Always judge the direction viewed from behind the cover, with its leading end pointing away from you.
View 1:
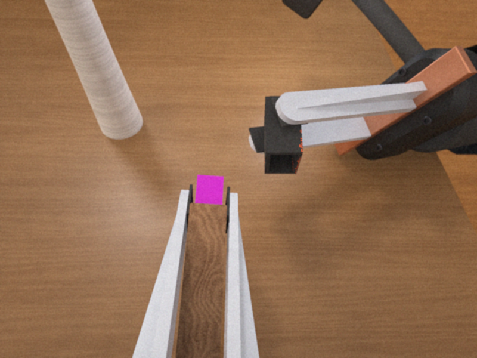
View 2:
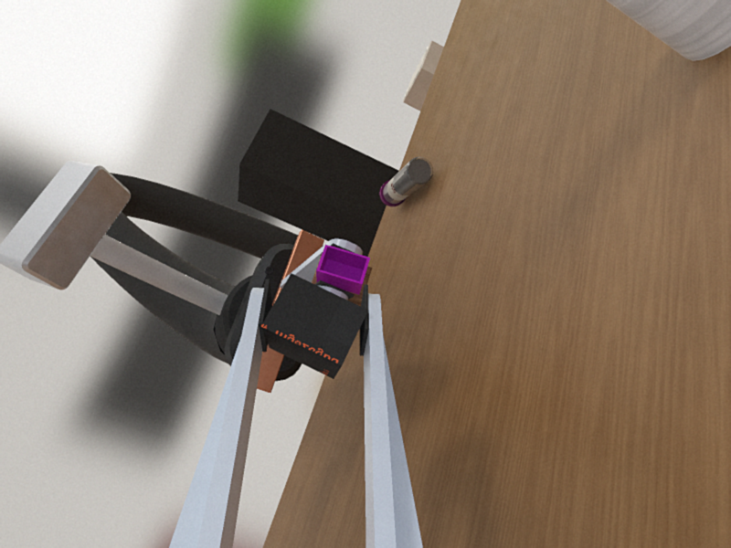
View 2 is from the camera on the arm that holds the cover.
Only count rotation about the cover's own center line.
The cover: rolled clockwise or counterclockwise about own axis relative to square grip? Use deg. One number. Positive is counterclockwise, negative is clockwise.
-23
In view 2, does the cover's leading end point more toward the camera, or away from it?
away
